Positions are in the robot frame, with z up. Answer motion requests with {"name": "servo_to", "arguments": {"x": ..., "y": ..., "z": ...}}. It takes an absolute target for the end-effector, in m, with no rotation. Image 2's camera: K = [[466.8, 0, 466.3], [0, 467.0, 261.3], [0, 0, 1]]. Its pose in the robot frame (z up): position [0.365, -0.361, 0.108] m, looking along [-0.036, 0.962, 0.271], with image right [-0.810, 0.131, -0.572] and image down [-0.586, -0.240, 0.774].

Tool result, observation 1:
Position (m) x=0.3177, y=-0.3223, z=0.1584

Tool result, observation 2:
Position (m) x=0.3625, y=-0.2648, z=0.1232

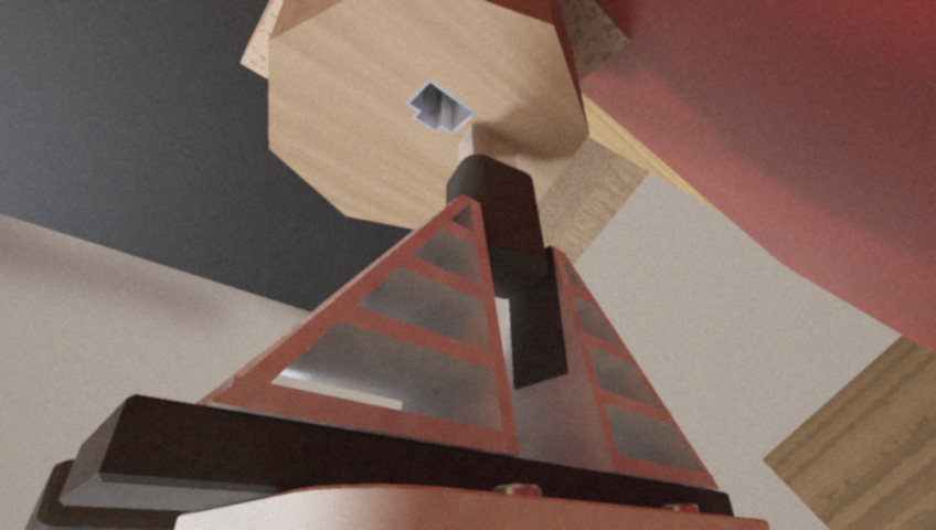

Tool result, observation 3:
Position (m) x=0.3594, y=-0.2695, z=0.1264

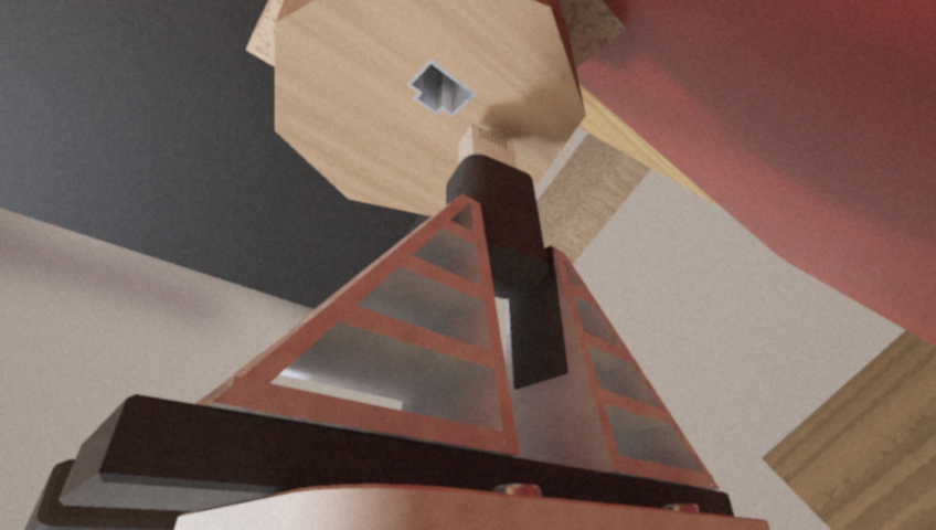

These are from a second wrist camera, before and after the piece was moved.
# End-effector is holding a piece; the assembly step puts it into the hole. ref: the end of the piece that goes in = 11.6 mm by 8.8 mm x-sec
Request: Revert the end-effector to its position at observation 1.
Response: {"name": "servo_to", "arguments": {"x": 0.3177, "y": -0.3223, "z": 0.1584}}
